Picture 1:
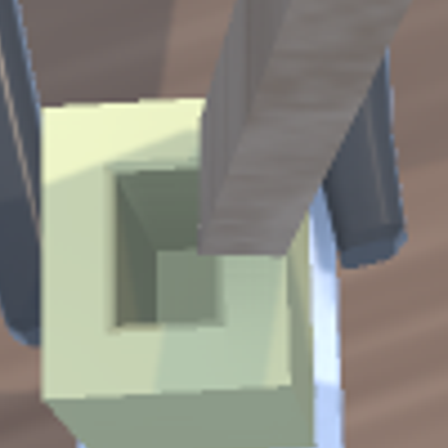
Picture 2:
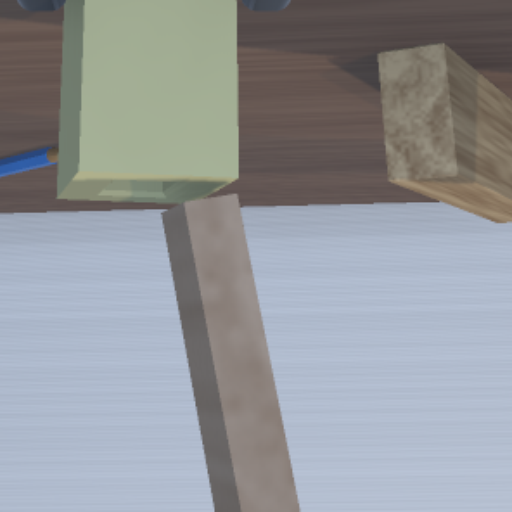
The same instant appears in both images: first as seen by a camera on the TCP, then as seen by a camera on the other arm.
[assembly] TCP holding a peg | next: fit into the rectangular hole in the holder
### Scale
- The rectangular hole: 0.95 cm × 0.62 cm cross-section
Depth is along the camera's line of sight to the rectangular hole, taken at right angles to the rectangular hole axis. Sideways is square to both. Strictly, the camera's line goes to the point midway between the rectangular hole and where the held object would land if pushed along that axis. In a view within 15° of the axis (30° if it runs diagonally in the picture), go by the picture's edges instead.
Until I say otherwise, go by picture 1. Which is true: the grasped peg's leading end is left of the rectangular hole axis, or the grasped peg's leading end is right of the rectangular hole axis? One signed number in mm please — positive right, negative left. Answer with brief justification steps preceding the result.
Tip at [242, 185], rectangular hole at [164, 243]
Gap along the axis ≈ 1.6 mm
Pushed straight in, it lands at [244, 192]
Its miss has a component of 94.5 px right
Scale that way ≈ 16.59 px/mm
Offset = 94.5 / 16.59 = 5.7 mm
Answer: 5.7
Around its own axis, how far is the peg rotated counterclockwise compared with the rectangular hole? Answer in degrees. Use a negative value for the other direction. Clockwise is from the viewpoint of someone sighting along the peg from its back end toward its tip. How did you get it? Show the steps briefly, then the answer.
Across its tip, its midline runs from [199, 184] to [285, 187]
Matched to the rectangular hole, that would run from [199, 186] to [285, 185]
So it's rolled about 2° clockwise
Answer: -2
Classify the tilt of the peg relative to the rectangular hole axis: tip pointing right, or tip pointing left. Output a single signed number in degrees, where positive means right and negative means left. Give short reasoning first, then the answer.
Tip at [242, 185]
30 mm back along its center line: [301, 34]
If it were straight, that would be at [184, 31]
The difference has a component of 105.5 px right
At about 19.95 px/mm, that's 105.5 / 19.95 = 5.3 mm
Its back end leans asin(5.3 / 30) = 10° that way, so its tip points left
Answer: -10
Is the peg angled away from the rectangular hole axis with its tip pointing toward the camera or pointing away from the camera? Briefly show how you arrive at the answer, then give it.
Tip at [242, 185]
30 mm back along its center line: [301, 34]
If it were straight, that would be at [184, 31]
The difference has a component of 47.6 px toward the camera
At about 18.84 px/mm, that's 47.6 / 18.84 = 2.5 mm
Its back end leans asin(2.5 / 30) = 5° that way, so its tip points away from the camera
Answer: Away
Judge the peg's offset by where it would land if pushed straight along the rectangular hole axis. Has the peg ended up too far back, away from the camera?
Yes
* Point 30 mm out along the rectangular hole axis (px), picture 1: [90, 101]
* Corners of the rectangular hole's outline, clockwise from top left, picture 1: [112, 170], [213, 164], [217, 318], [113, 324]
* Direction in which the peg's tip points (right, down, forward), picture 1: [-0.16, 0.36, 0.92]
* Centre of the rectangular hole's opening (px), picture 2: [141, 189]
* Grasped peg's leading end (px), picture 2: [197, 203]
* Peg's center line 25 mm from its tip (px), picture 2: [250, 480]
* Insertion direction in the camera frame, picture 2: [0.01, -0.95, 0.31]
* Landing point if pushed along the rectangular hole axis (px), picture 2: [197, 186]
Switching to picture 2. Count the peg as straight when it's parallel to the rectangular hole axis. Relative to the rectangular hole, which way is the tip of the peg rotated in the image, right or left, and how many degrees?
Left, 11 degrees
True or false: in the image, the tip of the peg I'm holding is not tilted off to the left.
False
